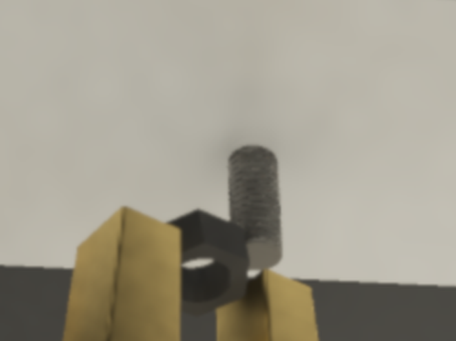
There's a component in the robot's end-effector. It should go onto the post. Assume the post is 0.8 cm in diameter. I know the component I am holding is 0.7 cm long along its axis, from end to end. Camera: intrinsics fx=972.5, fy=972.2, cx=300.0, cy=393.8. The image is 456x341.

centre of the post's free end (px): (257, 257)
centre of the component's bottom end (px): (194, 245)
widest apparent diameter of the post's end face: 52 px
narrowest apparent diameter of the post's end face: 30 px
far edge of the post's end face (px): (256, 271)
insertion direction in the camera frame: [-0.06, -0.89, 0.45]
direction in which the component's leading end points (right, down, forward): [-0.19, -0.81, 0.56]
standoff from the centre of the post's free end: 2.4 mm
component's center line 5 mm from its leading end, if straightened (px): (194, 275)
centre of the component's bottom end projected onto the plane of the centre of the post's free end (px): (194, 231)
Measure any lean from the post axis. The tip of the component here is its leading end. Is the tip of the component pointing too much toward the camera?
No
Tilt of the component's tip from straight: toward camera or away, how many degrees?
Away, 8°
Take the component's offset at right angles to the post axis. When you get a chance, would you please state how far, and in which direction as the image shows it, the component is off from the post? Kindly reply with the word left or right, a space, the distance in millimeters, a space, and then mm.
left 8.9 mm
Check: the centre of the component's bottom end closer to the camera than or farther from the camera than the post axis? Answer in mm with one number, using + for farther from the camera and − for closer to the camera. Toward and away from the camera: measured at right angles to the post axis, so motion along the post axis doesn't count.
-6.5
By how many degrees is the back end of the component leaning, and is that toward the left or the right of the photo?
7°, toward the right.
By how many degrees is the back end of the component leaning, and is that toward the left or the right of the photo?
7°, toward the right.
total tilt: 11 deg
